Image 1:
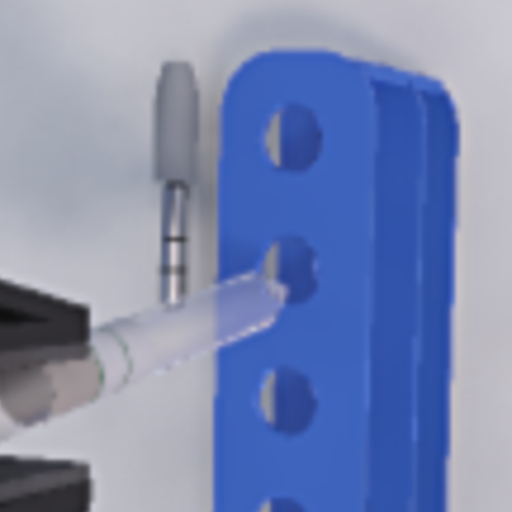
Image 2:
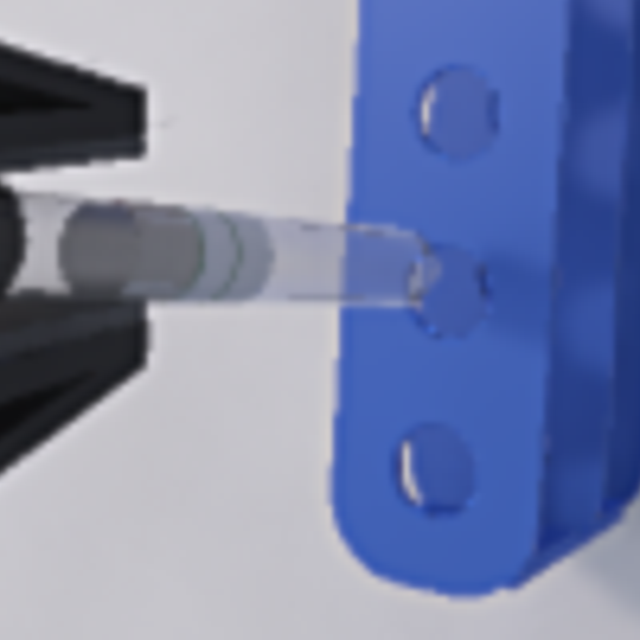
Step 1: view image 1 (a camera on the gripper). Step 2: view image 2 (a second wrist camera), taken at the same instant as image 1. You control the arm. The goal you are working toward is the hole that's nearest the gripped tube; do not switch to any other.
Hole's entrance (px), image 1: [287, 271]
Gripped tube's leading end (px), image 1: [280, 290]
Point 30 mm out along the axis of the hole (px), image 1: [199, 279]
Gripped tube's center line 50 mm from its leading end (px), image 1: [115, 355]
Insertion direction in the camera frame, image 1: [0.40, -0.04, 0.91]
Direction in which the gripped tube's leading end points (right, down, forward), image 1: [0.40, -0.17, 0.90]
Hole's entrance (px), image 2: [446, 292]
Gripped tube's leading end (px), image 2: [432, 269]
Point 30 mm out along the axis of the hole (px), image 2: [331, 320]
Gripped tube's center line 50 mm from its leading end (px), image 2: [218, 256]
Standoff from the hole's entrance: 4 mm
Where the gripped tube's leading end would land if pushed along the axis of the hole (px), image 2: [444, 266]
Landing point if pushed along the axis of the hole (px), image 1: [290, 289]

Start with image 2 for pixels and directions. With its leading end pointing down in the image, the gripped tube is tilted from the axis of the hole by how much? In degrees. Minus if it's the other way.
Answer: 7

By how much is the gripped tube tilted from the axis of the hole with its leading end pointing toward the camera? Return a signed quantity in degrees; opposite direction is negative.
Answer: -2

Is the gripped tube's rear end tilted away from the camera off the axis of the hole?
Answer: No

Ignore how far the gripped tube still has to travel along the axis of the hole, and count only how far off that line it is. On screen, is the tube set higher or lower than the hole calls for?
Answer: higher
